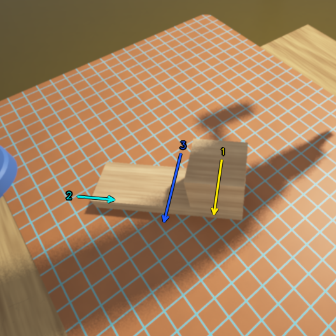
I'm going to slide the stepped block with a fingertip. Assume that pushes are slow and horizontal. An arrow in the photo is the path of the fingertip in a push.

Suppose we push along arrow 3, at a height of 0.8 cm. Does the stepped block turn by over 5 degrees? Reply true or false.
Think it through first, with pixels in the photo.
The push goes from (180, 154) to (164, 221).
In the photo, it goes mostly down.
The center of mass is at (194, 183). Projected to the push's height, it's at (196, 192).
The push's line passes left of the center of mass.
Pushing down, left of the center of mass, turns it counterclockwise.
Answer: true
